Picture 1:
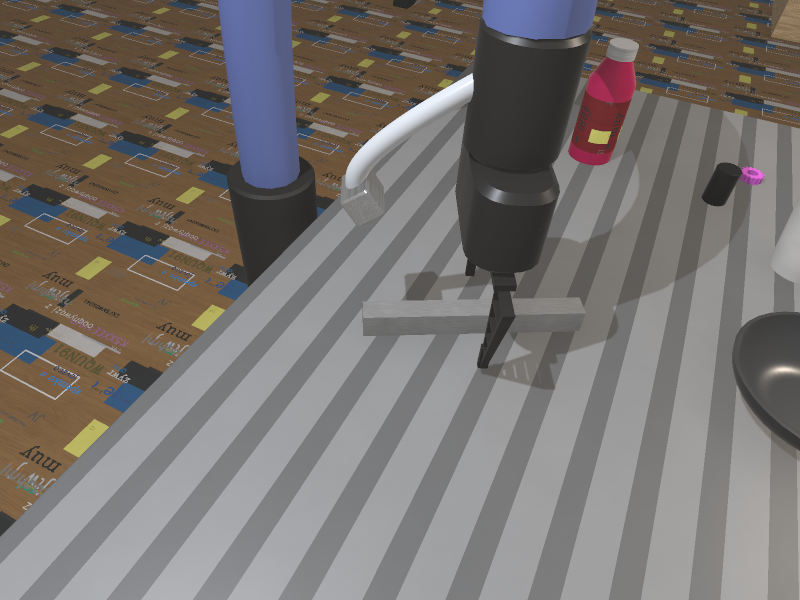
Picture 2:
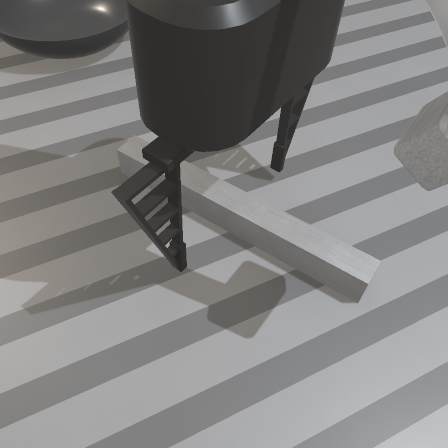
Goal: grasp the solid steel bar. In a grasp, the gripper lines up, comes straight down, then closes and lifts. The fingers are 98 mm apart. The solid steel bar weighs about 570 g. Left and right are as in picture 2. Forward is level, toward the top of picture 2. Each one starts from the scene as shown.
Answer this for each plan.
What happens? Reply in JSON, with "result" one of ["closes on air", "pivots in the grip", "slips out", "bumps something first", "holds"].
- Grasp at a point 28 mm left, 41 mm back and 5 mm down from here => {"result": "bumps something first"}
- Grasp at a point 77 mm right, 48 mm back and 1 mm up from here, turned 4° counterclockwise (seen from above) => {"result": "pivots in the grip"}
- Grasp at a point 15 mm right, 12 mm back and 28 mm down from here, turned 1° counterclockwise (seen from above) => {"result": "bumps something first"}
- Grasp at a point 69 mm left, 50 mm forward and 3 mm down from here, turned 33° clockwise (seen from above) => {"result": "slips out"}
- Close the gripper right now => {"result": "holds"}
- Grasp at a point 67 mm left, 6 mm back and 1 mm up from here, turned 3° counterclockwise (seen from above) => {"result": "bumps something first"}
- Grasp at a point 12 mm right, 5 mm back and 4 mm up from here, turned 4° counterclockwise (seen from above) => {"result": "holds"}
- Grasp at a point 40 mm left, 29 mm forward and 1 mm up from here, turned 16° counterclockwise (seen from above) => {"result": "pivots in the grip"}
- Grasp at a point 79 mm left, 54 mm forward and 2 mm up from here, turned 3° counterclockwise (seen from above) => {"result": "closes on air"}
